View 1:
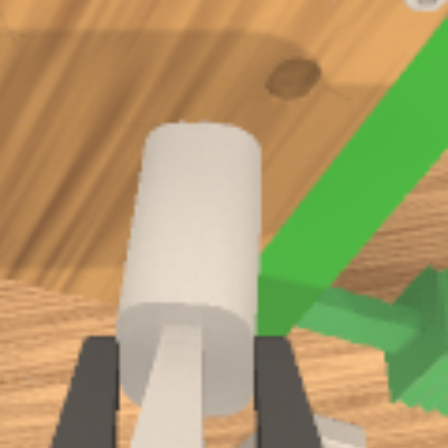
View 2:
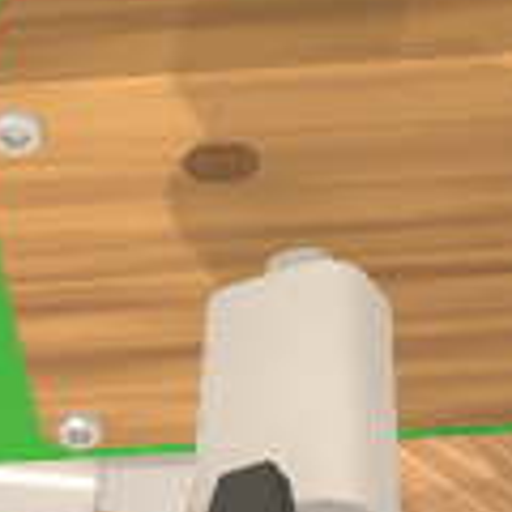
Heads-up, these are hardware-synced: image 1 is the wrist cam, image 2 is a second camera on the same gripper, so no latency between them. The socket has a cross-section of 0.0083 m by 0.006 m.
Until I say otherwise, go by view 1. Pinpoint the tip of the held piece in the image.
(207, 142)
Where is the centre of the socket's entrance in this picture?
(293, 80)
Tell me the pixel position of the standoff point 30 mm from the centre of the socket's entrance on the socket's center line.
(314, 300)
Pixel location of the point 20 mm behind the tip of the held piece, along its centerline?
(193, 280)
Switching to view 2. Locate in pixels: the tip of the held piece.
(300, 263)
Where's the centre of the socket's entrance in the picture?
(222, 164)
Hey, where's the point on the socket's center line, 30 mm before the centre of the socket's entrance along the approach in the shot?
(215, 403)
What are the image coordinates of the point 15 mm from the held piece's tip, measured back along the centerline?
(297, 393)
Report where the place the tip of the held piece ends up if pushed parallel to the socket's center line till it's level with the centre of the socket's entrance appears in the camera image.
(298, 216)
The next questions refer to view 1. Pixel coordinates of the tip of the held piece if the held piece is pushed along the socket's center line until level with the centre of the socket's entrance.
(206, 99)
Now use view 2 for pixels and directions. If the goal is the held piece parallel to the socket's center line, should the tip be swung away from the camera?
yes
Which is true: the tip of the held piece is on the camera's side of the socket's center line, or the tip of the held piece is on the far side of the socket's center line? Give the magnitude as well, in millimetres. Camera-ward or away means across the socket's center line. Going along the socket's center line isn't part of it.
8.3 mm to the far side
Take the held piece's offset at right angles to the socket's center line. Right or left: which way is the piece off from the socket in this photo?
It's off to the right.
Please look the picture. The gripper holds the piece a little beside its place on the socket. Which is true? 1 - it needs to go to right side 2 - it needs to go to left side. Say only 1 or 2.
2
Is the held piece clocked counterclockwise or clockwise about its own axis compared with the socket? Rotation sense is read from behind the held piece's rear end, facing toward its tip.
counterclockwise
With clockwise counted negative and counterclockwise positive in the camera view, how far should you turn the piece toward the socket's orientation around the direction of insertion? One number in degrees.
-25°
